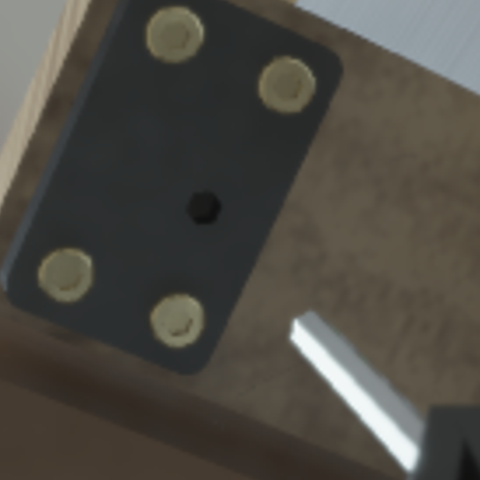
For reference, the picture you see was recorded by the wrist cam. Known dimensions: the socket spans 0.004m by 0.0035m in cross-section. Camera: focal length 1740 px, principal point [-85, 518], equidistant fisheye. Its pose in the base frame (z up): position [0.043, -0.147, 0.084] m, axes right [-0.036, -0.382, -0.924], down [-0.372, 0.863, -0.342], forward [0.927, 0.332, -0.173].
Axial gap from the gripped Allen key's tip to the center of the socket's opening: 42.5 mm

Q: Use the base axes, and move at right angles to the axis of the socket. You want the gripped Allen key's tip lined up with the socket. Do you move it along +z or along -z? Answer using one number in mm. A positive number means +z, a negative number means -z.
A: 1.0
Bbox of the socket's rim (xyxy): [186, 191, 221, 224]
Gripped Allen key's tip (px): [309, 329]

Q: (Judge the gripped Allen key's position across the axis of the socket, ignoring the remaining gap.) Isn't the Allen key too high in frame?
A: No

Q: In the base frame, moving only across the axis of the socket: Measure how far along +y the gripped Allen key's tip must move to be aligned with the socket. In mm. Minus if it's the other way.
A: -0.9
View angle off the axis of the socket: 16°

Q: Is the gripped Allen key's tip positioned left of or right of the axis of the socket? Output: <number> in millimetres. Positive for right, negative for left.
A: 0.6

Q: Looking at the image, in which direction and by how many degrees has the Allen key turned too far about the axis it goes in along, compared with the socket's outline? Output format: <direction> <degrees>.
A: counterclockwise 23
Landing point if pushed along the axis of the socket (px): [209, 219]

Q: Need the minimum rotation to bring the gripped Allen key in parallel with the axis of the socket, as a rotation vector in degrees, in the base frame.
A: [0, 0, -1]
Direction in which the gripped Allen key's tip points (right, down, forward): [-0.04, -0.36, 0.93]
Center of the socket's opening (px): [204, 208]

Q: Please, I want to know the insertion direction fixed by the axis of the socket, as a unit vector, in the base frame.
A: [1.00, 0.00, 0.00]
